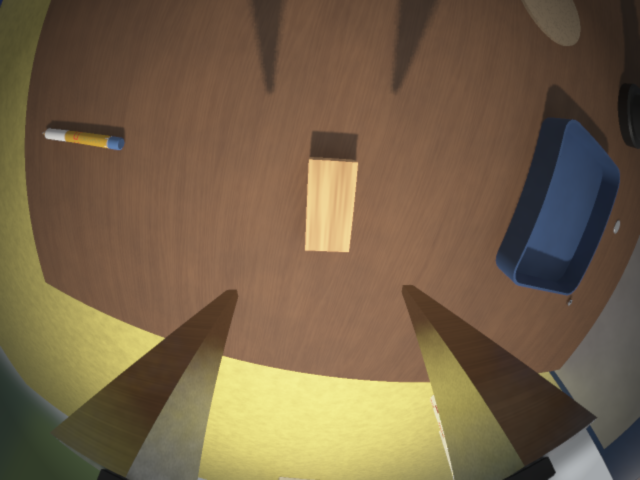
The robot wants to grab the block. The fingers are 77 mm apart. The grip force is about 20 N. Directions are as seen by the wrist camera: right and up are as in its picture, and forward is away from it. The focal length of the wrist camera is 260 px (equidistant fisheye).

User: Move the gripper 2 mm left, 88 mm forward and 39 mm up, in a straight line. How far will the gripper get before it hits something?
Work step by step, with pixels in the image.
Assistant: Path of the gripper's tip: [319, 292] to [318, 220]
Height above the table: 89 mm to -7 mm
After 90 mm, a finger hits the table at [368, 220].
Answer: About 90 mm

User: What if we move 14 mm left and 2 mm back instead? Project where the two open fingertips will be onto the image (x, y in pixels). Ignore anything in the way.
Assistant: [207, 292] and [373, 290]

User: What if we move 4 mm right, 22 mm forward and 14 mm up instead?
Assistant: [256, 259] and [396, 256]

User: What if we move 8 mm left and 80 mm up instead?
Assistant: [226, 128] and [381, 122]

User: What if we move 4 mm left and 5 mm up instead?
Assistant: [229, 282] and [394, 278]
